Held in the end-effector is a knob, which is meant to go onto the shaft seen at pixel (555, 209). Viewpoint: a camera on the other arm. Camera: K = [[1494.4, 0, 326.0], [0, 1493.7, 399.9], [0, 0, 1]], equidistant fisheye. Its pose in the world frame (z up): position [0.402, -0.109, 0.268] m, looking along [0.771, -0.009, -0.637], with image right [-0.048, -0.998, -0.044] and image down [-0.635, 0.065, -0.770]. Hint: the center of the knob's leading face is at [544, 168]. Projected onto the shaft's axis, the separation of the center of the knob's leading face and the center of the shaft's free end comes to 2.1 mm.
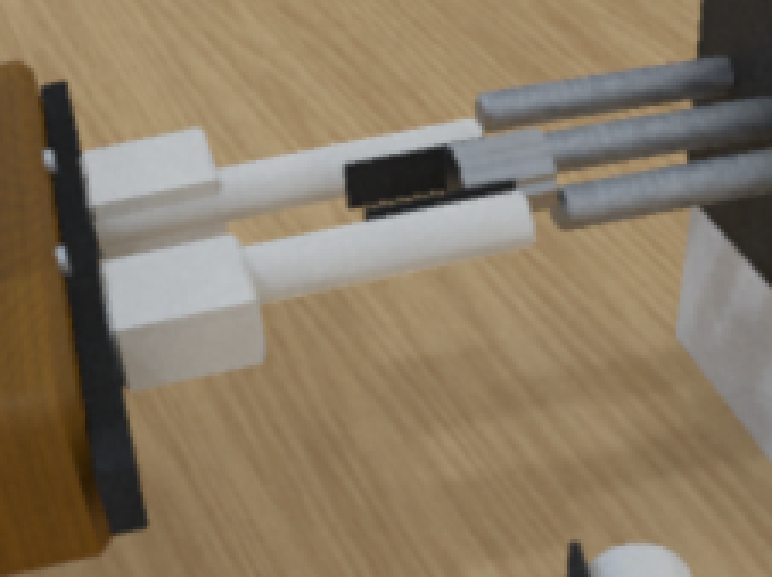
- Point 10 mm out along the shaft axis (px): [506, 219]
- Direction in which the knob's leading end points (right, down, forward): [0.97, -0.22, 0.10]
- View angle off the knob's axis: 74 degrees
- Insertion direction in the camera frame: [0.96, -0.21, 0.19]
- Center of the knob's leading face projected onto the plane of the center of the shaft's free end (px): [554, 166]
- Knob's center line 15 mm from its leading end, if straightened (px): [469, 181]
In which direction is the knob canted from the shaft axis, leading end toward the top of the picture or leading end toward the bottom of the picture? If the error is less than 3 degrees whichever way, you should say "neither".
neither
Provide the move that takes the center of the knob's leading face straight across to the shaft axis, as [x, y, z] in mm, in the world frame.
[-1.4, -0.3, -8.9]
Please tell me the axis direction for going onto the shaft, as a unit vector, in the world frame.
[0.23, -0.97, 0.00]
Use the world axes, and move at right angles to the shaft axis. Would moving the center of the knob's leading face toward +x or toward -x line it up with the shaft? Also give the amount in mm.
-x, 1.4 mm
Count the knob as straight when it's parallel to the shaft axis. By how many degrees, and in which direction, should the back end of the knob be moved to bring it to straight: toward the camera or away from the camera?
5°, toward the camera
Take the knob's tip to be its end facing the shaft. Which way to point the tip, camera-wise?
Away from the camera.
